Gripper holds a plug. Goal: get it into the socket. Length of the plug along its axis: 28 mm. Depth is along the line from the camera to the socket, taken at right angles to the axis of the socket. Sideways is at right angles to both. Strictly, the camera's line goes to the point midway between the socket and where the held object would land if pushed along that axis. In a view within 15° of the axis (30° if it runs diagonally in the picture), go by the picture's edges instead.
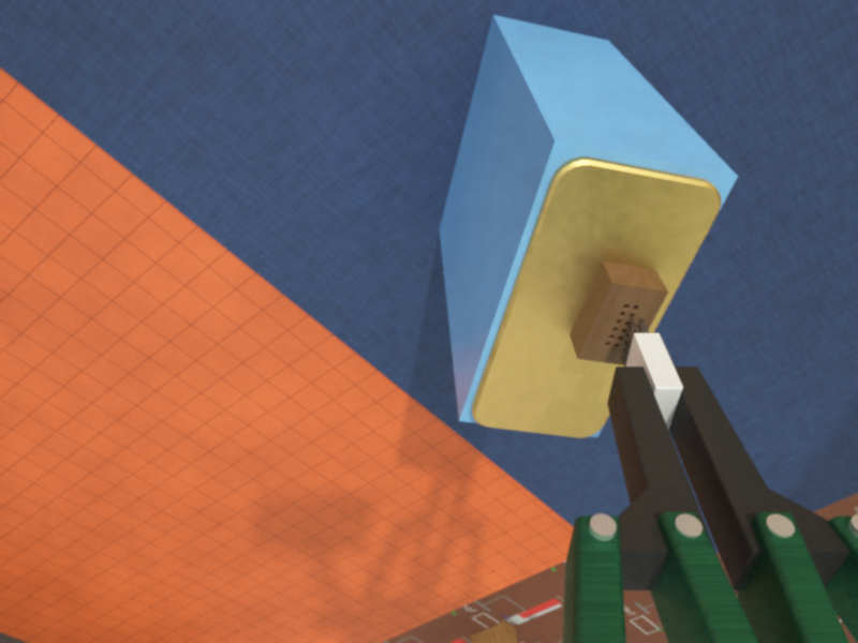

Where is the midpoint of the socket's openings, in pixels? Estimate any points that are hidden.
[621, 326]
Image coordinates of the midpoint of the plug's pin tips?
[632, 338]
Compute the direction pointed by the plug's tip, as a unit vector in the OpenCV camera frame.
[0.00, -0.61, 0.79]
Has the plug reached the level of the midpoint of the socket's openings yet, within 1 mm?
yes
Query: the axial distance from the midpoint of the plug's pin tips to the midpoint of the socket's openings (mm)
0 mm
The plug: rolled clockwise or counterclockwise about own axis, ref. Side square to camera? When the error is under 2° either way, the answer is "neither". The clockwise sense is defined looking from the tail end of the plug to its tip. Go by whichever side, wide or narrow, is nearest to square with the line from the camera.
clockwise
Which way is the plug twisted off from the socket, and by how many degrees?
Counterclockwise, 12°
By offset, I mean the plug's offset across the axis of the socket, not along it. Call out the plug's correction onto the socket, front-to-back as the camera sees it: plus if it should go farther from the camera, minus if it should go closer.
-5 mm
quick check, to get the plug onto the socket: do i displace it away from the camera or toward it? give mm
toward the camera, 5 mm
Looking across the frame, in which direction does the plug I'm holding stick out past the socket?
To the right.
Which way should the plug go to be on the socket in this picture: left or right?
left
